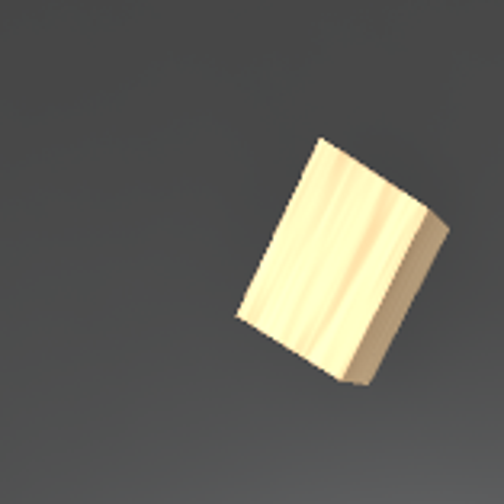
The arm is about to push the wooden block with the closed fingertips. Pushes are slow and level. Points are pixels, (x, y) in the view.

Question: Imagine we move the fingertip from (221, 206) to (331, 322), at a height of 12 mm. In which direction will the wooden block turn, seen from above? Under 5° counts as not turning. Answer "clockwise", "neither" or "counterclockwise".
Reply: counterclockwise
